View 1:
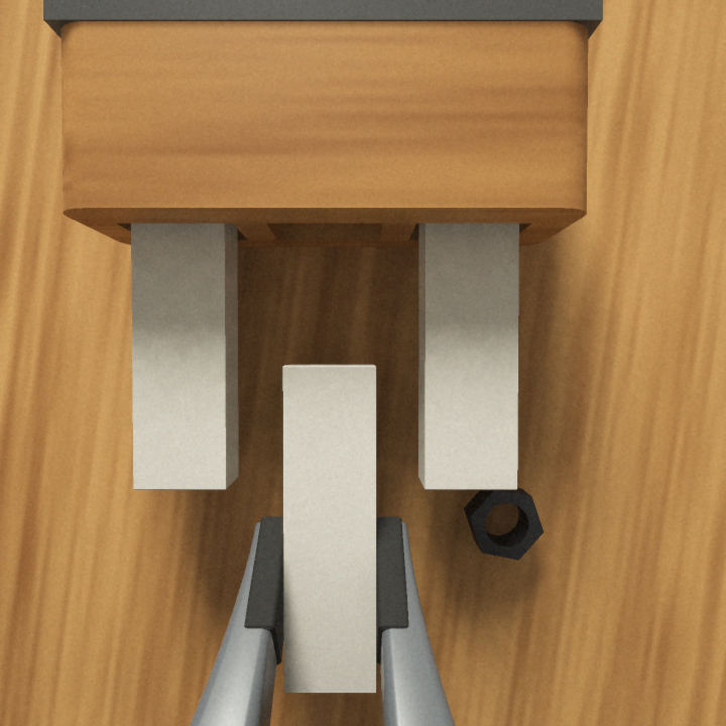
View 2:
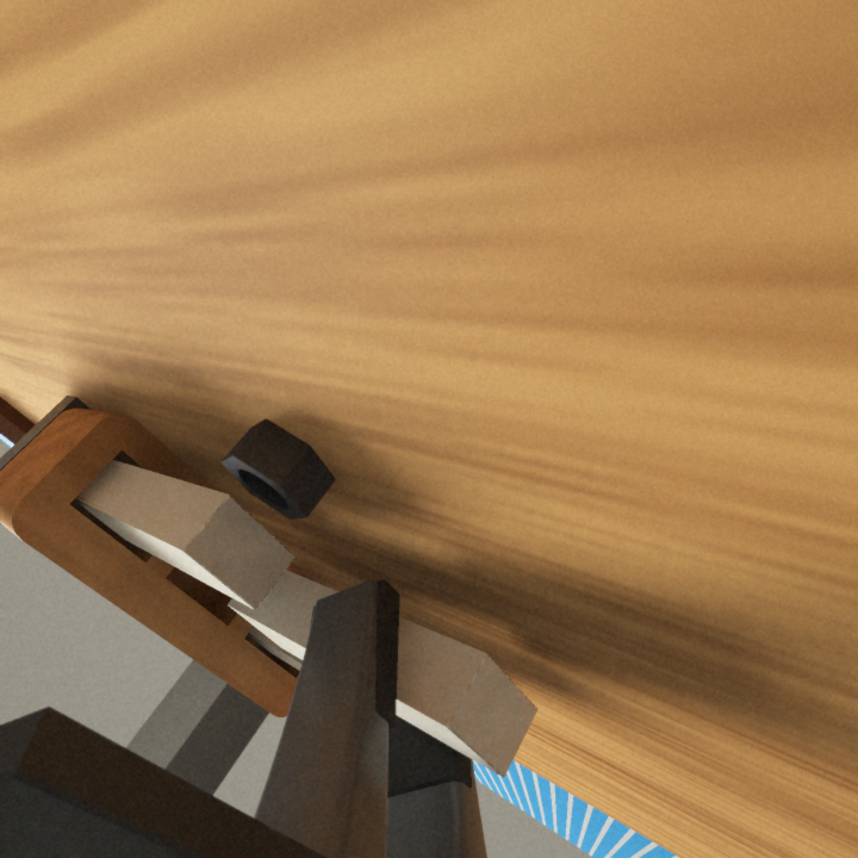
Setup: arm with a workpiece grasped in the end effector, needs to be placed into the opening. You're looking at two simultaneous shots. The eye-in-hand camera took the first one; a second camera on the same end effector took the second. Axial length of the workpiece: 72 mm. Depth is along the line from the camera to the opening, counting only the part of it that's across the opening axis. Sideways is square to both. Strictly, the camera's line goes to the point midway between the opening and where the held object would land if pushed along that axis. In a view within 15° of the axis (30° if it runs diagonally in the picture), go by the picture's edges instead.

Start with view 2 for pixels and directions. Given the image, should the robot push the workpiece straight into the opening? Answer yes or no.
Yes. It's lined up and straight, so push it straight in.
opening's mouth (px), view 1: (326, 232)
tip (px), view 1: (331, 365)
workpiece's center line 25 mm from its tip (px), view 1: (331, 474)
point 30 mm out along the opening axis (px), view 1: (326, 364)
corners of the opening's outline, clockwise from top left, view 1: (266, 223), (382, 223), (379, 240), (277, 240)
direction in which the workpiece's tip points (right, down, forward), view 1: [0.00, -1.00, -0.03]
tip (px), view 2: (271, 604)
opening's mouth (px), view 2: (218, 576)
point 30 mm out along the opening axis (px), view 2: (274, 605)
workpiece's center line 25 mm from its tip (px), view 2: (330, 634)
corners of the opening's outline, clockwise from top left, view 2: (209, 526), (266, 575), (228, 626), (165, 578)
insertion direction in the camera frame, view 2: [-0.68, -0.08, 0.73]
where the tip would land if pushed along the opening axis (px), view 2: (215, 575)
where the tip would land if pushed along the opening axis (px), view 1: (330, 232)
